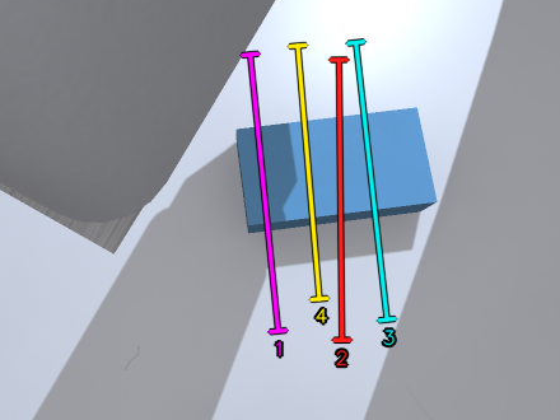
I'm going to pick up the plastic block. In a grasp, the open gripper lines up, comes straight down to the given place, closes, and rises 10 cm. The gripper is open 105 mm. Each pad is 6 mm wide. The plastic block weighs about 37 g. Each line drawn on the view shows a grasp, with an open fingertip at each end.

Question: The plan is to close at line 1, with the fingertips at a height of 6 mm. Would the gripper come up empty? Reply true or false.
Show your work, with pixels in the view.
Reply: Open fingertips: (250, 54) and (278, 331)
Way in: clear.
The fingers overlap it by 12 mm from their tips.
Width at the pads: 34 mm
Once gripped, the pads press on it head-on.
Weight: about 37 g
Center of mass: (330, 171), 25 mm horizontally from the middle of where it's gripped
The pads can hold that.
Answer: false
